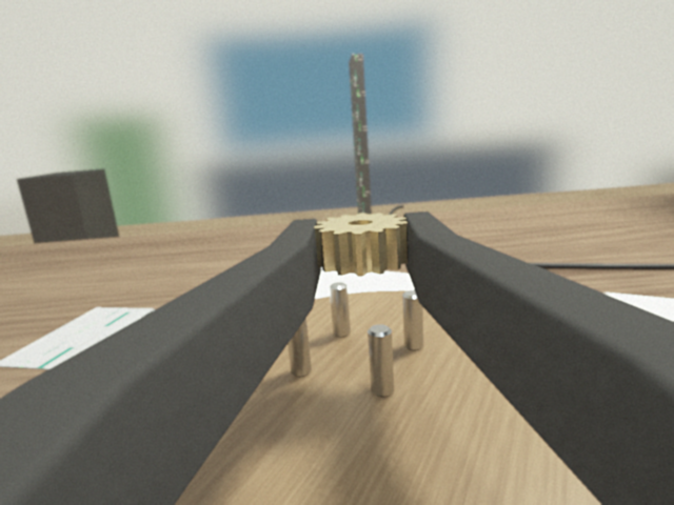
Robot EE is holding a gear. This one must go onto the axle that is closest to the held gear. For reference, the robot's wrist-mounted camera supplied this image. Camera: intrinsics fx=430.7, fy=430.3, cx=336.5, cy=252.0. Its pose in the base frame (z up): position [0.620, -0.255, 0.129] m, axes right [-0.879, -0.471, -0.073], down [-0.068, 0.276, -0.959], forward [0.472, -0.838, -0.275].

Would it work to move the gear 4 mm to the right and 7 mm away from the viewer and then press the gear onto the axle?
No. That move goes the wrong way. Move the gear 4 mm to the right and 7 mm toward the viewer. Then push it straight on.
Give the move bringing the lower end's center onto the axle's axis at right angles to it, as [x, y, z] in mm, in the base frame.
[-6.5, 5.2, 0.0]
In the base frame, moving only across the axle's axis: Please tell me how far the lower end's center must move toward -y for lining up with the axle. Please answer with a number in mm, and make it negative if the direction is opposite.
-5
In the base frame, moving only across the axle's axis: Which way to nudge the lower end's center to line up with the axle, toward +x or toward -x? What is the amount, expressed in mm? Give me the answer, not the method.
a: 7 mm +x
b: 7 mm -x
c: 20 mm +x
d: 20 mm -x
b
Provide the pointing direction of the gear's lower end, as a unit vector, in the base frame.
[0.00, 0.00, -1.00]
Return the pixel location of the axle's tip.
(379, 328)
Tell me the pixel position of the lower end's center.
(362, 261)
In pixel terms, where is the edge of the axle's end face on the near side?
(379, 332)
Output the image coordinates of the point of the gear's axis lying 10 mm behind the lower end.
(360, 228)
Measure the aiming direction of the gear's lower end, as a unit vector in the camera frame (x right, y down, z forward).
[0.07, 0.96, 0.27]
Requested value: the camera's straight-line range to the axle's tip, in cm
12.4 cm
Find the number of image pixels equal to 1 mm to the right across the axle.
3.6
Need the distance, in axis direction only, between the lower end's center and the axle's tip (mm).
18 mm
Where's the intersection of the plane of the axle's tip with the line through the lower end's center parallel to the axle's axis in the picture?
(366, 317)
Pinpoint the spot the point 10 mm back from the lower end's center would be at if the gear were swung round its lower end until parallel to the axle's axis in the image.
(360, 228)
